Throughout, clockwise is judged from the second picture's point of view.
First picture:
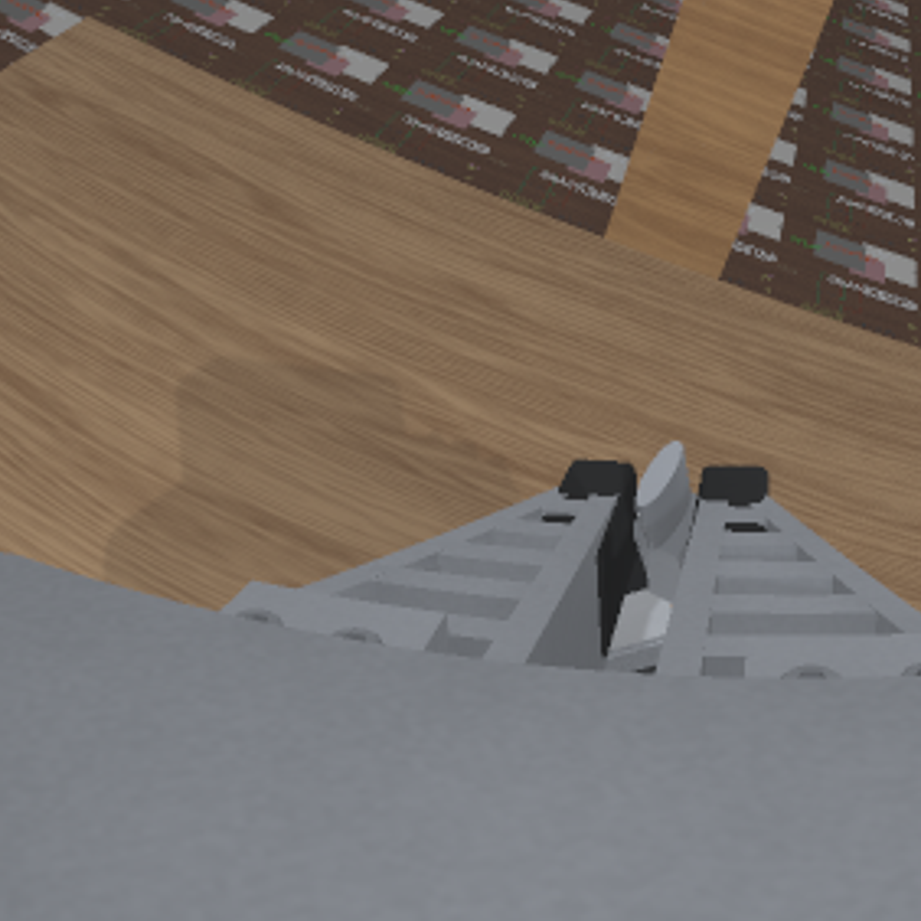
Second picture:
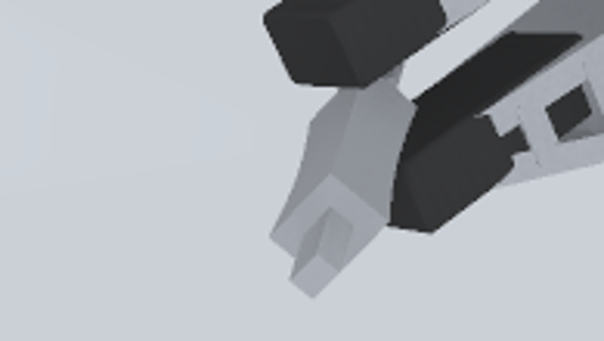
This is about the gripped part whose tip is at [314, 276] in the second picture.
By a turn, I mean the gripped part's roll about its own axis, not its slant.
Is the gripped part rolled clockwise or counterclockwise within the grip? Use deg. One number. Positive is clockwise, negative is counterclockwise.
-25
